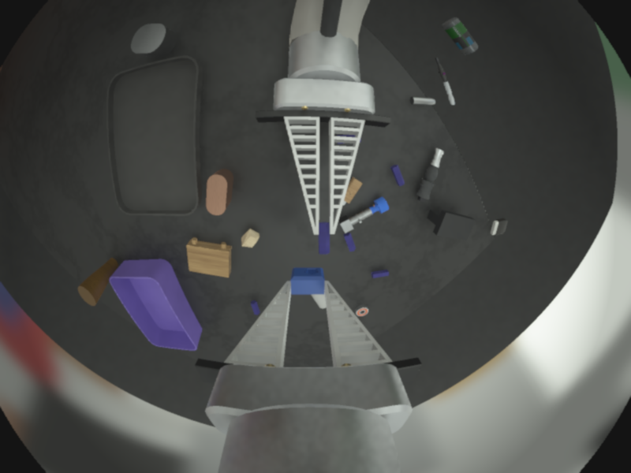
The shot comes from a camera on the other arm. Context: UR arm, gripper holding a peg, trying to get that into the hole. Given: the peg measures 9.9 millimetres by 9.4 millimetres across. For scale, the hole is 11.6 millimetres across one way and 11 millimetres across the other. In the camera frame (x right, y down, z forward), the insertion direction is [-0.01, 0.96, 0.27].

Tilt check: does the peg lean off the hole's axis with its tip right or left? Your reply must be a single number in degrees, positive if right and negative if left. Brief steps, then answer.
Tip at [323, 253]
20 mm back along its center line: [323, 230]
If it were straight, that would be at [324, 230]
The difference has a component of 0.9 px left
At about 1.2 px/mm, that's 0.9 / 1.2 = 0.8 mm
Its rear end leans asin(0.8 / 20) = 2° that way, so its tip points right
Answer: 2

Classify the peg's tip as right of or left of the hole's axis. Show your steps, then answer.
Tip at [323, 253], hole at [311, 271]
Gap along the axis ≈ 14.8 mm
Pushed straight in, it lands at [323, 269]
Its miss has a component of 11.7 px right
Scale that way ≈ 1.15 px/mm
Offset = 11.7 / 1.15 = 10.2 mm
Answer: right

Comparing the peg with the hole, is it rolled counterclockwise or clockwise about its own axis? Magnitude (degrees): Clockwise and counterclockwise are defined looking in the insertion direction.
Can't tell exactly from this view: somewhere between 8° counterclockwise and 48° counterclockwise. A closer look or another angle would help.

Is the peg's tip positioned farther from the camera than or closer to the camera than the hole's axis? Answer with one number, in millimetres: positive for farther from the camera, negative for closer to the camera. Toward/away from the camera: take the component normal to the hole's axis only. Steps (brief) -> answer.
Tip at [323, 253], hole at [311, 271]
Gap along the axis ≈ 14.8 mm
Pushed straight in, it lands at [323, 269]
Its miss has a component of 2.2 px farther from the camera
Scale that way ≈ 0.47 px/mm
Offset = 2.2 / 0.47 = 4.7 mm
Answer: 4.7

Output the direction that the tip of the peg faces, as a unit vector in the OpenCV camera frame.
[0.03, 0.99, 0.17]

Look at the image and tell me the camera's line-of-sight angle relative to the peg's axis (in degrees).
76

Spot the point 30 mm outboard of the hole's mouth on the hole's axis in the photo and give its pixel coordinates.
[311, 237]

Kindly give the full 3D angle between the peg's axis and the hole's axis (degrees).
7
